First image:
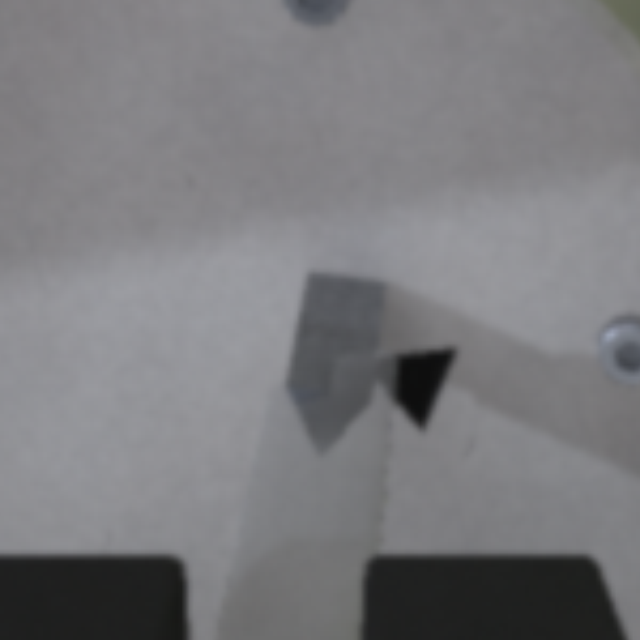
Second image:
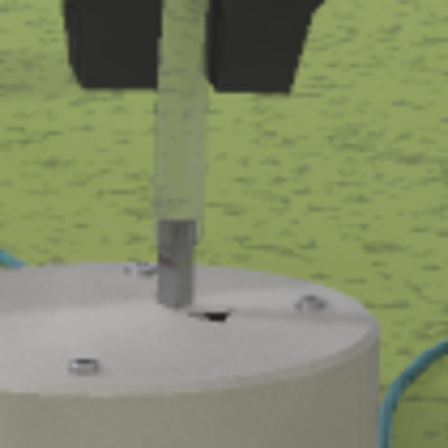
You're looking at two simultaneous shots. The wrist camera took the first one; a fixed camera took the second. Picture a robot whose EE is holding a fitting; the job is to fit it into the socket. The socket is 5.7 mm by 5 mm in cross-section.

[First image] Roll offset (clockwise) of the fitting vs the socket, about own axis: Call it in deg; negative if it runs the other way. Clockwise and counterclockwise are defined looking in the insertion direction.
+17
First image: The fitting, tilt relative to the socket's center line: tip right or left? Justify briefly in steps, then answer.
Tip at (344, 295)
20 mm back along its center line: (307, 536)
If it were straight, that would be at (297, 532)
The difference has a component of 11.5 px right
At about 21.28 px/mm, that's 11.5 / 21.28 = 0.5 mm
Its back end leans asin(0.5 / 20) = 1° that way, so its tip points left
So: Left
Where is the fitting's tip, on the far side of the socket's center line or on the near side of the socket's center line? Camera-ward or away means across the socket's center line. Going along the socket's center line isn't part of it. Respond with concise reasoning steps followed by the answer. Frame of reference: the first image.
The first image: tip at (344, 295), socket at (412, 380)
The second image: tip at (175, 306), socket at (213, 316)
Let g be the gap along the axis, d the offset away from the first image's camera, and s the offset to the right in the first image
s ≈ -4.8 mm
In the first image it looks -4.1 mm out along the axis: 0.56 g + 0.83 d + 0.03 s = -4.1
In the second image it looks 1.3 mm out along the axis: 0.97 g - 0.24 d = 1.3
Solving: g = 0.1 mm, d = -4.9 mm
So: Near side
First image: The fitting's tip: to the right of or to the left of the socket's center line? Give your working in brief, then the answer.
Tip at (344, 295), socket at (412, 380)
Gap along the axis ≈ 0.2 mm
Pushed straight in, it lands at (344, 293)
Its miss has a component of 80.6 px left
Scale that way ≈ 16.83 px/mm
Offset = 80.6 / 16.83 = 4.8 mm
So: Left
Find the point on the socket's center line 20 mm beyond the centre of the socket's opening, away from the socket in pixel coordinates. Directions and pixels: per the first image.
(383, 635)
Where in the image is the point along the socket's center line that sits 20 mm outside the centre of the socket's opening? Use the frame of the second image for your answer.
(214, 160)
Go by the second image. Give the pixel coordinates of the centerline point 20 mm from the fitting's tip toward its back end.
(180, 151)
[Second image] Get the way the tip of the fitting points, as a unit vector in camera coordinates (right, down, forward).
[0.00, 0.93, 0.37]
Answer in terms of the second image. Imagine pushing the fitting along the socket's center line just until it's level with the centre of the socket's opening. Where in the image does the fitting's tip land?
(175, 307)
